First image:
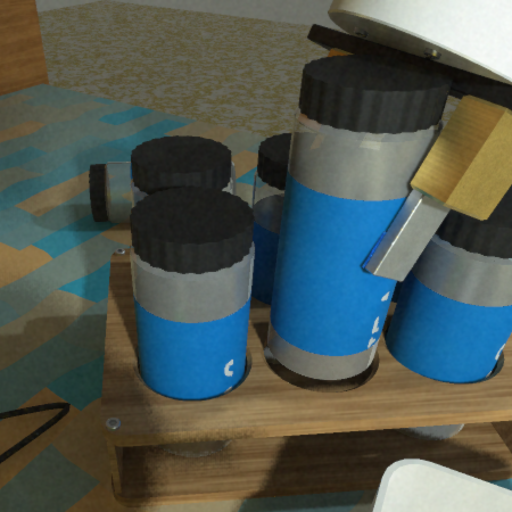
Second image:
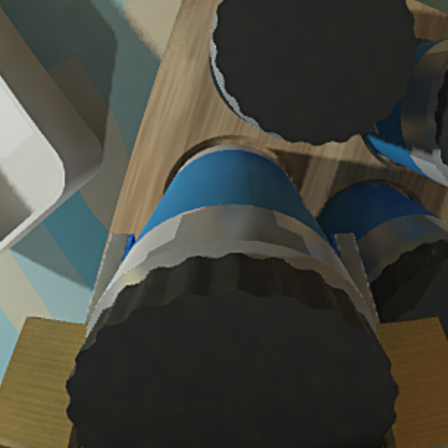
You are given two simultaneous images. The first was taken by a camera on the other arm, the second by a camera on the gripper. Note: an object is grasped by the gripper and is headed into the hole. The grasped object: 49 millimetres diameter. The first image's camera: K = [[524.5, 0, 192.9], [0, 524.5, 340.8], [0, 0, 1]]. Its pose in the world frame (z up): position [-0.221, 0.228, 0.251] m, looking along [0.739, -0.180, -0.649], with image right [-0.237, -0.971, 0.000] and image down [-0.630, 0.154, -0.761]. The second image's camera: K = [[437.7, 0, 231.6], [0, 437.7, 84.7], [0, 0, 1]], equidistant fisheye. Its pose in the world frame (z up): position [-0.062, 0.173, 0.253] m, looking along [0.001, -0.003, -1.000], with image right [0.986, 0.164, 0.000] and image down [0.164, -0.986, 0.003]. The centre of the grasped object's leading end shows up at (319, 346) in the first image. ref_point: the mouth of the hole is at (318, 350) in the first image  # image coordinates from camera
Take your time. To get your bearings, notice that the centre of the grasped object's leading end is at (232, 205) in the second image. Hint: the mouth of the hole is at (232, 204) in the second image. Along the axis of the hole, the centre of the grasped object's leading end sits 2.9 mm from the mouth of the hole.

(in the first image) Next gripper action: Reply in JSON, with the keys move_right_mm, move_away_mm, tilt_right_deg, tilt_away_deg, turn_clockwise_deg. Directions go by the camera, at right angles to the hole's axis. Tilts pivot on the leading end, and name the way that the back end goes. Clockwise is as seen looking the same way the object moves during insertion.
{"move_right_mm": 0.0, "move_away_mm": 0.4, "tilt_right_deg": 0, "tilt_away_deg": 0, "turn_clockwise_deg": 0}
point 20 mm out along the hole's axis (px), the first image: (325, 316)
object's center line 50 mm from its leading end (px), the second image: (232, 254)
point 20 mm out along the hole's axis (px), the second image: (232, 220)
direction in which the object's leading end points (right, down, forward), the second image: [0.00, 0.00, 1.00]
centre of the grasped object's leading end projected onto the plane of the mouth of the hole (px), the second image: (232, 203)
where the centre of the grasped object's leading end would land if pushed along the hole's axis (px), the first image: (318, 350)
